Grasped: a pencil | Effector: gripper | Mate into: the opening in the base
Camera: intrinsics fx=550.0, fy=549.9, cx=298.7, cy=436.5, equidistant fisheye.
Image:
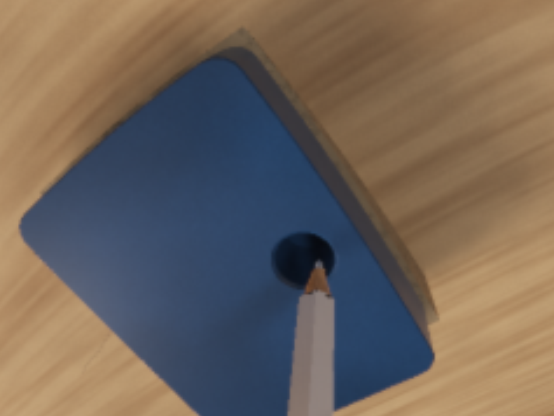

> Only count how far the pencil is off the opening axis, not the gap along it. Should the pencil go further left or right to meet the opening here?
left
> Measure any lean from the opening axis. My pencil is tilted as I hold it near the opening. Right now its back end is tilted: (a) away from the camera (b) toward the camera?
a
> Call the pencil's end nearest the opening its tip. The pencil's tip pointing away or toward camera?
toward
